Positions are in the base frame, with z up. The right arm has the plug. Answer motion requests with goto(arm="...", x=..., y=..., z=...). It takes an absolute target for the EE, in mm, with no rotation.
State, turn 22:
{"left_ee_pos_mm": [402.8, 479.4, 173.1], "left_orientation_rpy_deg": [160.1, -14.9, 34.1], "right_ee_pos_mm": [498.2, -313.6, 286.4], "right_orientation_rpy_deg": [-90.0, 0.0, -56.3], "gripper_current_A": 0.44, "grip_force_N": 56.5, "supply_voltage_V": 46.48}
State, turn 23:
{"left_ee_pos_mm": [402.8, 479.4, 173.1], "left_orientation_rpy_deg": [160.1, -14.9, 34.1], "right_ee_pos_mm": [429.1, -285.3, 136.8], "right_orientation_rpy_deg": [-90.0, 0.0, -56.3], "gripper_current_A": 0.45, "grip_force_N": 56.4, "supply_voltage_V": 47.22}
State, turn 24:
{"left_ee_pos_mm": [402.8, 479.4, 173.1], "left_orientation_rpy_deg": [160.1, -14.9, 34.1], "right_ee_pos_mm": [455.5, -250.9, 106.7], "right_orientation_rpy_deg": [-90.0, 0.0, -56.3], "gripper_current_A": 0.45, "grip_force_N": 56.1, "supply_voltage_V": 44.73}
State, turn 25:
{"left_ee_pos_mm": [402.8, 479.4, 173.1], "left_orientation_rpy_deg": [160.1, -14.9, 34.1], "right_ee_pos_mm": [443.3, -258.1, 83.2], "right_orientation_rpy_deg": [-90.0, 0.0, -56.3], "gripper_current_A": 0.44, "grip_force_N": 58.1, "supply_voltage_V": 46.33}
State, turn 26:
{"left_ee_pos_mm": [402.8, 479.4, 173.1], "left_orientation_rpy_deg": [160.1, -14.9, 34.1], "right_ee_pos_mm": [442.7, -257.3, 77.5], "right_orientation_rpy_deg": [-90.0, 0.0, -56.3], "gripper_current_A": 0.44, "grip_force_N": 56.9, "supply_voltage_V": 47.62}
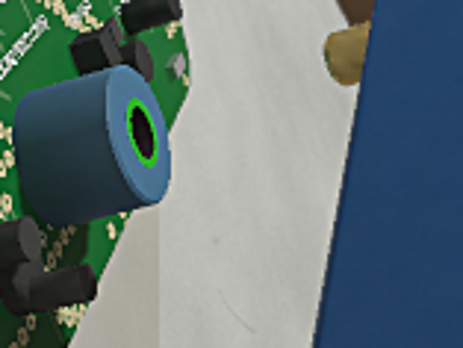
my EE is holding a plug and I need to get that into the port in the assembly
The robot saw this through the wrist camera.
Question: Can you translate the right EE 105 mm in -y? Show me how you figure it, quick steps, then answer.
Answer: Now at [442.7, -257.3, 77.5]
Move by [0.0, -105.0, 0.0]
x: 442.7 + 0.0 = 442.7
y: -257.3 - 105.0 = -362.3
z: 77.5 + 0.0 = 77.5
So: goto(arm="right", x=442.7, y=-362.3, z=77.5)
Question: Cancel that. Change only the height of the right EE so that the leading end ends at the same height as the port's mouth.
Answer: goto(arm="right", x=442.7, y=-257.3, z=53.9)
